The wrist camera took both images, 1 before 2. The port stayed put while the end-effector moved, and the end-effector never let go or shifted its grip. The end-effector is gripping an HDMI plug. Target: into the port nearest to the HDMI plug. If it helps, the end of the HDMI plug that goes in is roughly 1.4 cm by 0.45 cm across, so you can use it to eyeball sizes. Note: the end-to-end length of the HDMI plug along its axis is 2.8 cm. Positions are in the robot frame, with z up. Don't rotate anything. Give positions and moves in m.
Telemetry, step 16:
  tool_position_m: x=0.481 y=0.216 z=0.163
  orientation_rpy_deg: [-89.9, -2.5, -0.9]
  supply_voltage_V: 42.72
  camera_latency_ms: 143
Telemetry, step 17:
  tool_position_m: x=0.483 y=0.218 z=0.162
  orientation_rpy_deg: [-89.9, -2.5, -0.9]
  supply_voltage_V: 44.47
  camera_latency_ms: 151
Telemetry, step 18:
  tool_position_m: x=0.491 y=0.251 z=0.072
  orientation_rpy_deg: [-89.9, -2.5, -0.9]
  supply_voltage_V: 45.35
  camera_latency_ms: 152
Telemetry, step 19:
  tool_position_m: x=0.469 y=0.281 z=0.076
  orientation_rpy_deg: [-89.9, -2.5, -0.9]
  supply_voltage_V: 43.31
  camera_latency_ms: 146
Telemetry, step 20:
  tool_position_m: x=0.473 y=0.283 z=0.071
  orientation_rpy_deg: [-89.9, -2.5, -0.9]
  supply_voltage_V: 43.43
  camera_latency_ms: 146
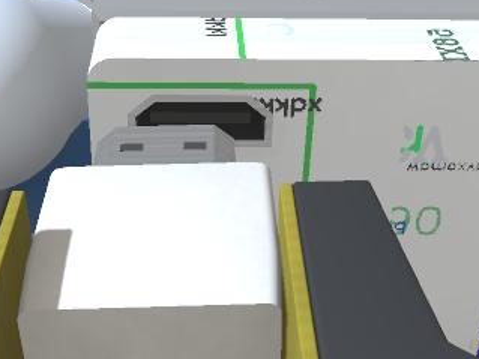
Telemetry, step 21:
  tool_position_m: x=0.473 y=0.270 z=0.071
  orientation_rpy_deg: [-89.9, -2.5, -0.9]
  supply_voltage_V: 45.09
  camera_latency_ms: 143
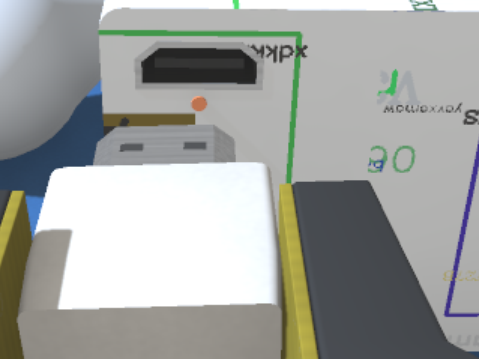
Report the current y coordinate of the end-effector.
0.270 m

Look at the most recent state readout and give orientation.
[-89.9, -2.5, -0.9]

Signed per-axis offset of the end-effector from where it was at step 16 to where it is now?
x=-0.008 y=0.054 z=-0.092
